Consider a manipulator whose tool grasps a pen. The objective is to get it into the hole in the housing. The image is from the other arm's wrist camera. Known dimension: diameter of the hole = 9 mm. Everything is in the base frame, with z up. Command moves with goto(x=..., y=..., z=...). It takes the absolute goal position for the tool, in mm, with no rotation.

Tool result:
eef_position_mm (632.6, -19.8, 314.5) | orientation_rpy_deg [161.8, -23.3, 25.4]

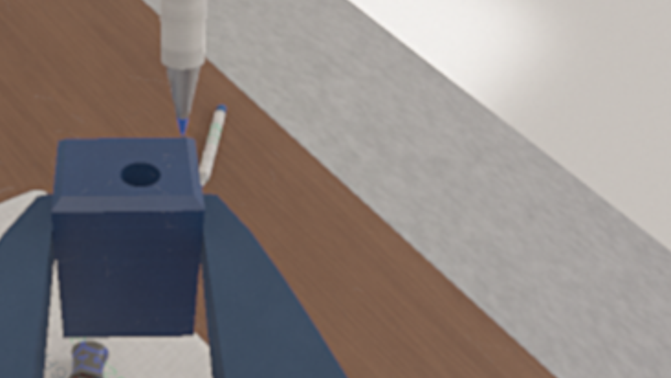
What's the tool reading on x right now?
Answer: 632.6 mm

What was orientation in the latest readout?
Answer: [161.8, -23.3, 25.4]
